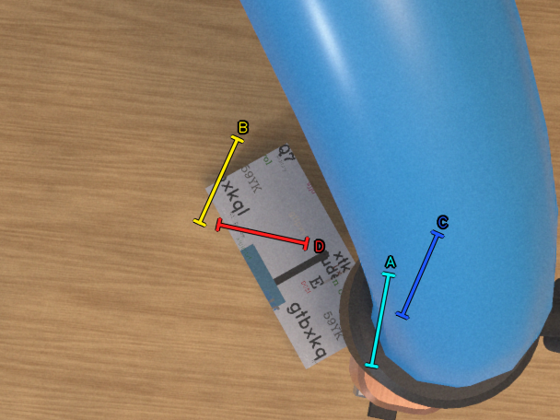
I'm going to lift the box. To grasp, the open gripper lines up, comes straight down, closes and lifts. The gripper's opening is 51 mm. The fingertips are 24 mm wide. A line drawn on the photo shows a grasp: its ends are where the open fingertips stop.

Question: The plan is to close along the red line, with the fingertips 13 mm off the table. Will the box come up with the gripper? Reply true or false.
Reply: false
